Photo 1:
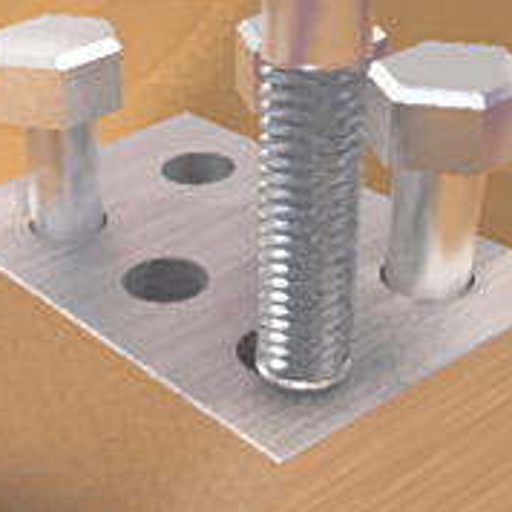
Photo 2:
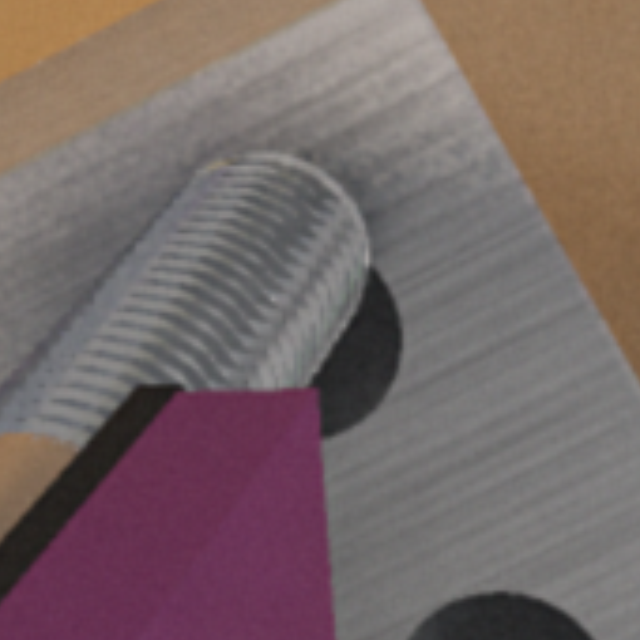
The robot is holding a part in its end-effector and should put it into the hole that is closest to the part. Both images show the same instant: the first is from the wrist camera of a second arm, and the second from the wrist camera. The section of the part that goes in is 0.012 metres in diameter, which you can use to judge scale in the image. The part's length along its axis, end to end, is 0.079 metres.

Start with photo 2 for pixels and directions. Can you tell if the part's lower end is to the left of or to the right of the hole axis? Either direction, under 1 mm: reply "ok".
ok

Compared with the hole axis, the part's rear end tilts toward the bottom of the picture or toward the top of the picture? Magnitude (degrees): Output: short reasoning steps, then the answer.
Tip at (268, 247)
10 mm back along its center line: (220, 310)
If it were straight, that would be at (221, 304)
The difference has a component of 5.9 px toward the bottom of the picture
At about 18.03 px/mm, that's 5.9 / 18.03 = 0.3 mm
Its rear end leans asin(0.3 / 10) = 2° that way, so its tip points toward the top of the picture
=> Down, 2 degrees

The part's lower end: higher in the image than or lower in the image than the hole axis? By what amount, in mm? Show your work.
Tip at (268, 247), hole at (289, 335)
Gap along the axis ≈ 1.5 mm
Pushed straight in, it lands at (275, 240)
Its miss has a component of 95.8 px toward the top of the picture
Scale that way ≈ 16.86 px/mm
Offset = 95.8 / 16.86 = 5.7 mm
=> Higher, 5.7 mm
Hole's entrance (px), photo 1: (285, 350)
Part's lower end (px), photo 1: (302, 364)
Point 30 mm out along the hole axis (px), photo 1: (293, 139)
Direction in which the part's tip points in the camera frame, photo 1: [0.09, 0.82, 0.56]
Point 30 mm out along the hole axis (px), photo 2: (134, 543)
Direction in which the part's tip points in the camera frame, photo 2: [0.02, -0.23, 0.97]
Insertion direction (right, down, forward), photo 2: [0.01, -0.20, 0.98]
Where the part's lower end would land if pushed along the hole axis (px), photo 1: (302, 374)
